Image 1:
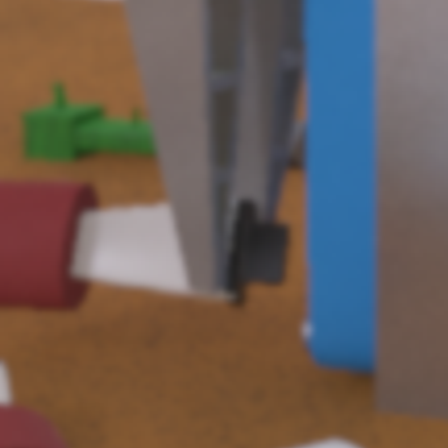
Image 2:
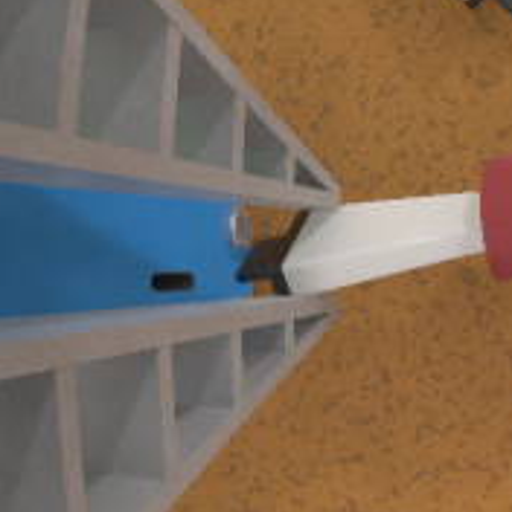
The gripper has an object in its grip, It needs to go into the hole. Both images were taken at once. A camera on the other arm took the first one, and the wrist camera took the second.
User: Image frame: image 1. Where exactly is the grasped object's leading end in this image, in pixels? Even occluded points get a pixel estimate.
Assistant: [286, 254]
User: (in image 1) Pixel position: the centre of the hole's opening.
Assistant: [337, 211]
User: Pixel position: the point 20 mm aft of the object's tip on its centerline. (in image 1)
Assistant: [167, 249]
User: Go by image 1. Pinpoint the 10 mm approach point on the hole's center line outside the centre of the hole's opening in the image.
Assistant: [278, 207]
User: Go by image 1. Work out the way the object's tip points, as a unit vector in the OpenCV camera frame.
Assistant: [0.98, 0.01, -0.22]
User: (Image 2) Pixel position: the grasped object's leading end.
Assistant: [247, 261]
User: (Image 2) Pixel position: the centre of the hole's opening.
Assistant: [173, 281]
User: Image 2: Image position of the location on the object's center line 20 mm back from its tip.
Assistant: [383, 237]
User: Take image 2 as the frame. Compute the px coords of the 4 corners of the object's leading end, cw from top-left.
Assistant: [256, 239], [259, 249], [238, 285], [234, 275]
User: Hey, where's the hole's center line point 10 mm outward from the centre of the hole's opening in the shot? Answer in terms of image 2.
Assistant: [237, 276]
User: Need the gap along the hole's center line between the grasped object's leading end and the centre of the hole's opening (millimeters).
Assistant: 7.9
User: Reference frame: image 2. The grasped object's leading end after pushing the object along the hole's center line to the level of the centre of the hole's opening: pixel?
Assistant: [199, 266]
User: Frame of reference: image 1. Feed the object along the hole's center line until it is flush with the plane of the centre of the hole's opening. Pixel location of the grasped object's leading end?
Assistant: [333, 258]
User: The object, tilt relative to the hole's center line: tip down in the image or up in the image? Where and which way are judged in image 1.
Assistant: up
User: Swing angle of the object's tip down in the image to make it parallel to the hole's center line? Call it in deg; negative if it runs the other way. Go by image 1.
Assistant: +3
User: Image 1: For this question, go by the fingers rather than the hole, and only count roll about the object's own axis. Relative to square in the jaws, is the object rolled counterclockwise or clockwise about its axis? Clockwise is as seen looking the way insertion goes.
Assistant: counterclockwise
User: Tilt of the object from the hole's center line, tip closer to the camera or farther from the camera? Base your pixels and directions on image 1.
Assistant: farther
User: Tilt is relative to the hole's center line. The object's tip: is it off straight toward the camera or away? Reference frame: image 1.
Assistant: Away, by 4°.
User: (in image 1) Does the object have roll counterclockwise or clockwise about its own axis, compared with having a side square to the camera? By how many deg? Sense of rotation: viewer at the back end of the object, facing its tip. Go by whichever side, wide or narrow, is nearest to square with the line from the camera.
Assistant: Hard to tell from this view: somewhere between 6° clockwise and 25° counterclockwise. A closer look or another angle would help.
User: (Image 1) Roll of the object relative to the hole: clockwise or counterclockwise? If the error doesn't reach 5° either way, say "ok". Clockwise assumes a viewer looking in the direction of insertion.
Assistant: counterclockwise
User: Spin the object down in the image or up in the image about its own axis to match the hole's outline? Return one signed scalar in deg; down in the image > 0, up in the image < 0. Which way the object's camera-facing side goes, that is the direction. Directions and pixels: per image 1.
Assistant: +30
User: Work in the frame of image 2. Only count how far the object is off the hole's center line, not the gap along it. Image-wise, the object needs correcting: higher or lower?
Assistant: Lower
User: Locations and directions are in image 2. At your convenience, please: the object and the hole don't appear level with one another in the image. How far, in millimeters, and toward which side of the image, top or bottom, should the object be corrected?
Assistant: Toward the bottom, 1.8 mm
